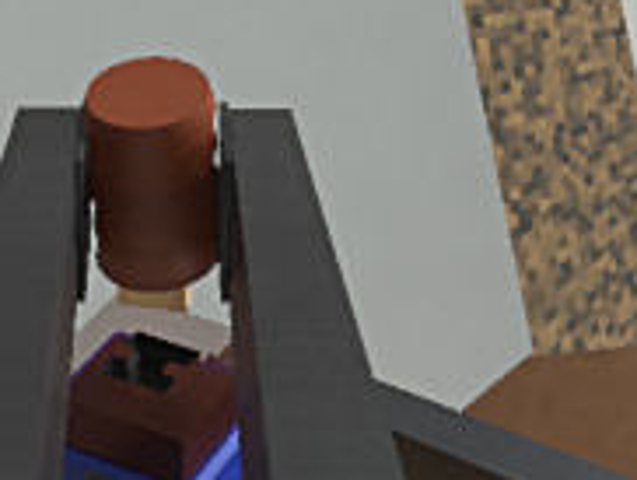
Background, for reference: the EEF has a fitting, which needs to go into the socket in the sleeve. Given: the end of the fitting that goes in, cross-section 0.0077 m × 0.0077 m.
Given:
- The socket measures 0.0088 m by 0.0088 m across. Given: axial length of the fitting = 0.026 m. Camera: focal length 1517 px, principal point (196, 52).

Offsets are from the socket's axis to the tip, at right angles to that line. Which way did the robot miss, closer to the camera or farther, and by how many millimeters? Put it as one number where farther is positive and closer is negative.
-1.2 mm

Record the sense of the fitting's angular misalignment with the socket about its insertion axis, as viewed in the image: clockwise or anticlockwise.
anticlockwise

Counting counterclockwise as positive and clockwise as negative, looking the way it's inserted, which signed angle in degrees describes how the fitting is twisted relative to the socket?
15.6°

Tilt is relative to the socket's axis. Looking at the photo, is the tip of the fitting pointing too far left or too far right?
It's pointing too far right.

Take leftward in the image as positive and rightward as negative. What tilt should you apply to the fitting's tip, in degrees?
2.4°

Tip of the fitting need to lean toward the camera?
Yes

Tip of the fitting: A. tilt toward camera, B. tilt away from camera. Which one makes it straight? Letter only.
A

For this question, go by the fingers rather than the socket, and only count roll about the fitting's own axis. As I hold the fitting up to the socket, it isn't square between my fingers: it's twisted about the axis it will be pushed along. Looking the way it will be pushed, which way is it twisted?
Clockwise

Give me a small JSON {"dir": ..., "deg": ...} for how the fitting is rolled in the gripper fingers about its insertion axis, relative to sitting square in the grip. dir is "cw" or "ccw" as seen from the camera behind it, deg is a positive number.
{"dir": "cw", "deg": 14.5}

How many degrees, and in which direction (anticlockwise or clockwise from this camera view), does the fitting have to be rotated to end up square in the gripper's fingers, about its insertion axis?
14.5°, anticlockwise

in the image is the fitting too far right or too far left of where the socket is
too far right

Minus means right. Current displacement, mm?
-1.6 mm
